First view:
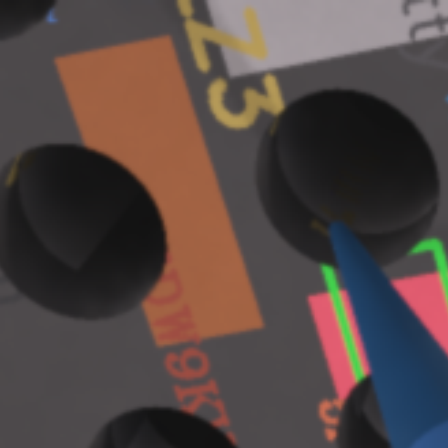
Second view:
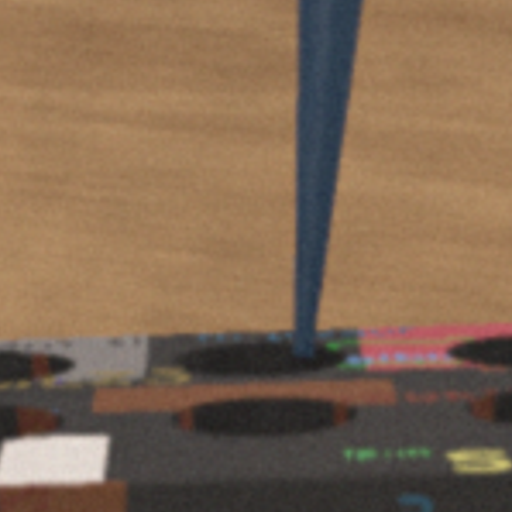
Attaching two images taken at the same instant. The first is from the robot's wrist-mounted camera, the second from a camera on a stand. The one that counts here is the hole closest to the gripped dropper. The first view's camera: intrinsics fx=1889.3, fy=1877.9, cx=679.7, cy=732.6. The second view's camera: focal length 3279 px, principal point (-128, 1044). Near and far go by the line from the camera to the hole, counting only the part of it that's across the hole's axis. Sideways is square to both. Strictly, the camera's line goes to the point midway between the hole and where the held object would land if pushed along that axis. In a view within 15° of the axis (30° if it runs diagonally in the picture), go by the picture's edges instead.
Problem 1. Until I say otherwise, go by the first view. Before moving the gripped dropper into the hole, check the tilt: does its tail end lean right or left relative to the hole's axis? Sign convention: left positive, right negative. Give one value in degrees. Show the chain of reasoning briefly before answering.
Tip at (338, 230)
30 mm back along its center line: (407, 364)
If it were straight, that would be at (276, 361)
The difference has a component of 119.4 px right
At about 14.0 px/mm, that's 119.4 / 14.0 = 8.5 mm
Its tail end leans asin(8.5 / 30) = 16° that way, so its tip points left
=> -16

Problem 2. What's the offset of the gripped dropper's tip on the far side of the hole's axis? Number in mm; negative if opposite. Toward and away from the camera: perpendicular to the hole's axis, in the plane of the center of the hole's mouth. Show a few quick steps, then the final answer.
The first view: tip at (338, 230), hole at (347, 182)
The second view: tip at (302, 357), hole at (259, 359)
Let g be the gap along the axis, d the offset away from the first view's camera, and s the offset to the right in the first view
s ≈ 1.1 mm
In the first view it looks 4.0 mm out along the axis: 0.33 g + 0.94 d - 0.01 s = 4.0
In the second view it looks 0.1 mm out along the axis: 0.98 g - 0.12 d + 0.15 s = 0.1
Solving: g = 0.4 mm, d = 4.1 mm
=> 4.1
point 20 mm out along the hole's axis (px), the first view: (309, 260)
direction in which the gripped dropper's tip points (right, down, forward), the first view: [-0.31, -0.54, 0.78]
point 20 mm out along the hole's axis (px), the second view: (258, 130)
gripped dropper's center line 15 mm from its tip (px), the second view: (316, 186)
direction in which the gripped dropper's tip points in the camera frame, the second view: [-0.07, 0.99, 0.10]
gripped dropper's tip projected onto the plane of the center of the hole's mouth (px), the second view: (302, 361)
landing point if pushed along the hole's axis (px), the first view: (339, 229)
